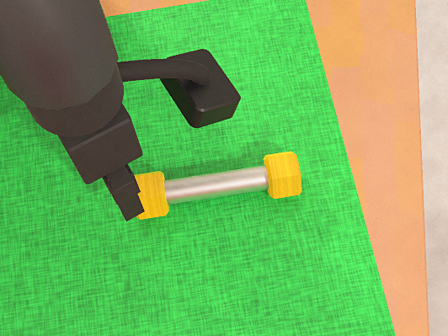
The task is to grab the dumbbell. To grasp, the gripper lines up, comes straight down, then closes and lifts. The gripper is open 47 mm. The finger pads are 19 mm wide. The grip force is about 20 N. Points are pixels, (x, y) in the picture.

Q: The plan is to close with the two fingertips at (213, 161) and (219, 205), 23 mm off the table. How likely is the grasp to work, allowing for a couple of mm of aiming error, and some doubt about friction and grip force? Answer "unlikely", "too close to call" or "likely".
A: too close to call
